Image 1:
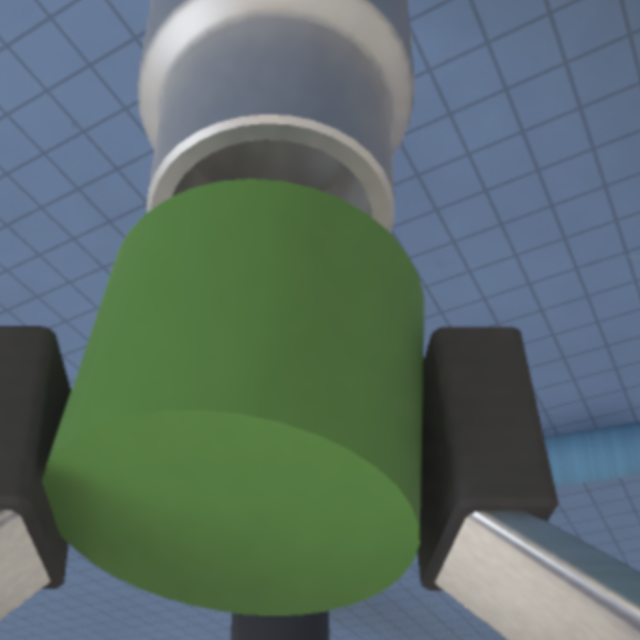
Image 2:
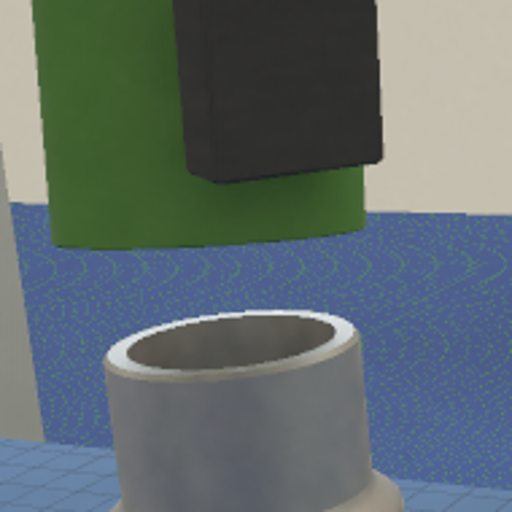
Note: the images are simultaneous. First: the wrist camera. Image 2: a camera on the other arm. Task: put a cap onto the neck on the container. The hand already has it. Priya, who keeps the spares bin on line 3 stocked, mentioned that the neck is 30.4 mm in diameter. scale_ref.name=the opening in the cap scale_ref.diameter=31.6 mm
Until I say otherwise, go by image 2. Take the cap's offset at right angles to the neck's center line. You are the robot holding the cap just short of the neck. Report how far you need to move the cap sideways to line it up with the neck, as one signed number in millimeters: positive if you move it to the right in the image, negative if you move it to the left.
+1 mm

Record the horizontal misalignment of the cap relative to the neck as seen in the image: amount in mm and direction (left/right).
1 mm left

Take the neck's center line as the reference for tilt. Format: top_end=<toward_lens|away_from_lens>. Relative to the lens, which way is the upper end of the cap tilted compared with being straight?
top_end=away_from_lens

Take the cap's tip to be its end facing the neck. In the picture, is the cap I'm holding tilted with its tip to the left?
Yes
